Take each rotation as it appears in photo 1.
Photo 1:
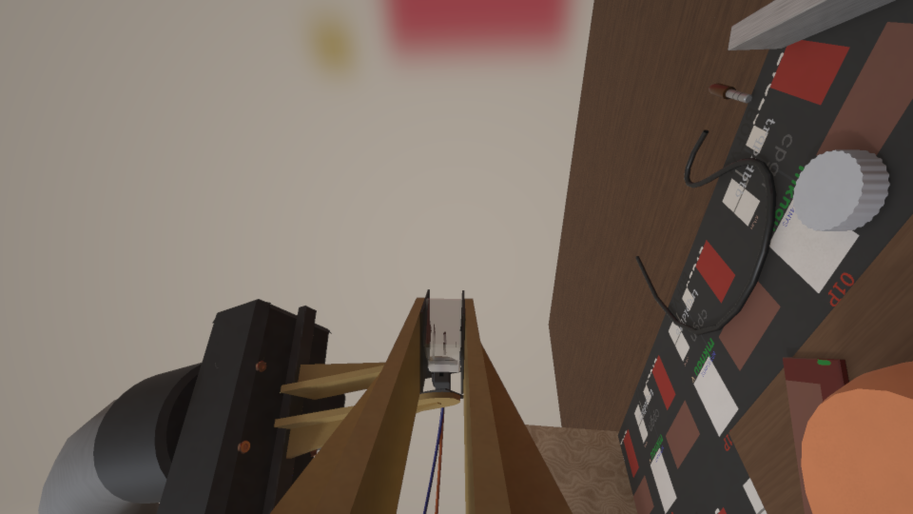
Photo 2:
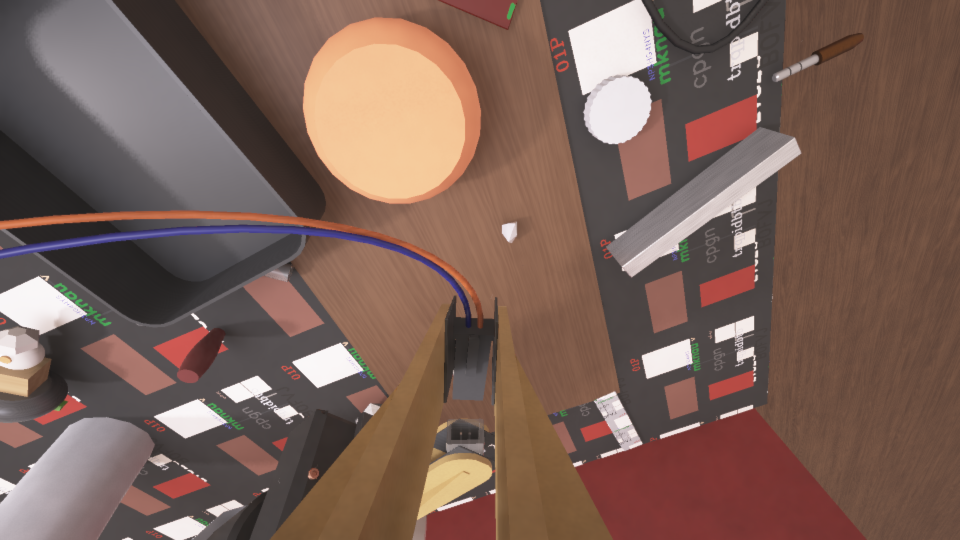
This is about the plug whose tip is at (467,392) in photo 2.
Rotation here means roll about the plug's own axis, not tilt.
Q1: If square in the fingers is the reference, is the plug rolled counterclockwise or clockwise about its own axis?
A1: clockwise
